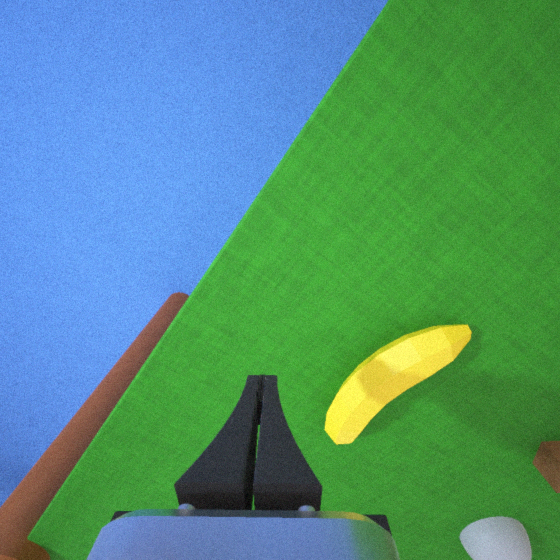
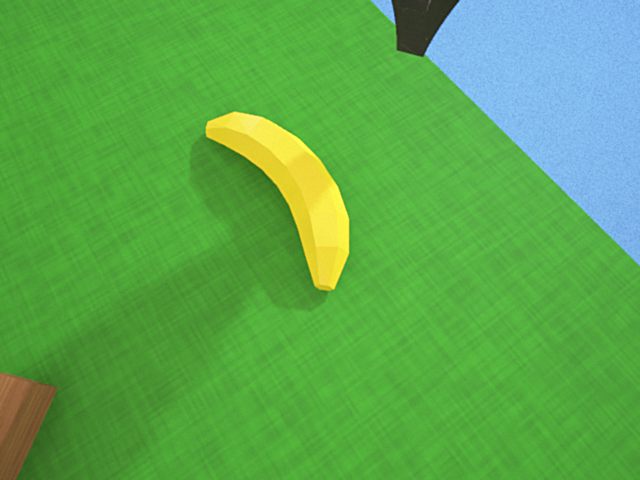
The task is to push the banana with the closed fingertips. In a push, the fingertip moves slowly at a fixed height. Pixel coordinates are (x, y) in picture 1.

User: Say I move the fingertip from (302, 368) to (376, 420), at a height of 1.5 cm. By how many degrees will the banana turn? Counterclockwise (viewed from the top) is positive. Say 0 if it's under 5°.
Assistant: 41
